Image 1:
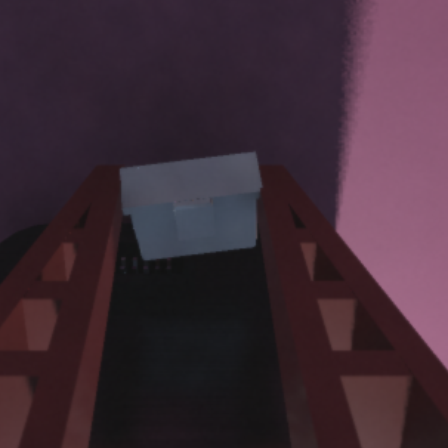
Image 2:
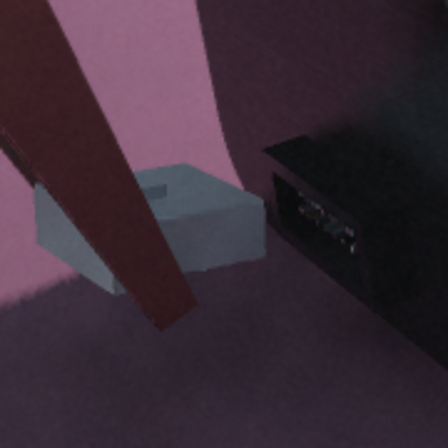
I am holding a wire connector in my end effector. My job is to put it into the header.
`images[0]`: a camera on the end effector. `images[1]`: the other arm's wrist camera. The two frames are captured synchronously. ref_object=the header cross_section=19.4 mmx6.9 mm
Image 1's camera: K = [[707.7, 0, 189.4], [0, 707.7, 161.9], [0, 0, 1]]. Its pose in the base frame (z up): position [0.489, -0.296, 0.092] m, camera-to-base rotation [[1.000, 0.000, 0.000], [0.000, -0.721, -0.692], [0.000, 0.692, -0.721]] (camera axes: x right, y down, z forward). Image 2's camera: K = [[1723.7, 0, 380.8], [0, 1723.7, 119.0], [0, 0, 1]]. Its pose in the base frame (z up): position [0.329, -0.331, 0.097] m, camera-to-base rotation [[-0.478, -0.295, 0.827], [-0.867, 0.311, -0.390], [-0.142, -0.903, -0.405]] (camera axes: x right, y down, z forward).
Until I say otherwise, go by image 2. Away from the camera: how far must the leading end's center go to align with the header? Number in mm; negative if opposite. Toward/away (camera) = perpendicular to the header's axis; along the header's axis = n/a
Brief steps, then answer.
Image 2: leading end at [225, 208], header at [315, 228]
Image 1: leading end at [197, 237], header at [128, 257]
Let g be the gap along the axis, d the offset away from image 2's camera, and s the offset downward in image 2
s ≈ -5.4 mm
In image 2 it looks 8.5 mm out along the axis: 0.94 g + 0.34 d + 0.01 s = 8.5
In image 1 it looks 11.9 mm across the axis (right is positive): 0.94 d - 0.34 s = 11.9
Solving: g = 5.2 mm, d = 10.7 mm
So: -10.7
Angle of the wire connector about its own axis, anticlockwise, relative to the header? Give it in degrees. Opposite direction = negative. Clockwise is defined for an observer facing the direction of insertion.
5
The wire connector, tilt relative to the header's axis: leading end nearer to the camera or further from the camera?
Further
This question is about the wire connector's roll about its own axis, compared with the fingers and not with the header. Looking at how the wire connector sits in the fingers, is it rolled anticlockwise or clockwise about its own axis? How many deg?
Anticlockwise, 6 degrees
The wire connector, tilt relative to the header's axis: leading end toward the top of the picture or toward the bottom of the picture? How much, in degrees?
Down, 9 degrees
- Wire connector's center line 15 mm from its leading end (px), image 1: [191, 190]
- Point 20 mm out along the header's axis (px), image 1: [120, 175]
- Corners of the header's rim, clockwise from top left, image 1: [74, 242], [184, 242], [184, 273], [69, 273]
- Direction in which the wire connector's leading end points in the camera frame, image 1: [0.07, 0.56, 0.83]
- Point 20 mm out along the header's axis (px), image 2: [139, 295]
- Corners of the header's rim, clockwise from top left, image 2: [270, 169], [354, 231], [364, 291], [281, 225]
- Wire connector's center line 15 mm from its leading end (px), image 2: [98, 231]
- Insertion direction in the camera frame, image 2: [0.87, -0.31, 0.39]
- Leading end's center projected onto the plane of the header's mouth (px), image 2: [267, 192]
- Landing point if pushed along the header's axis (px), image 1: [197, 256]
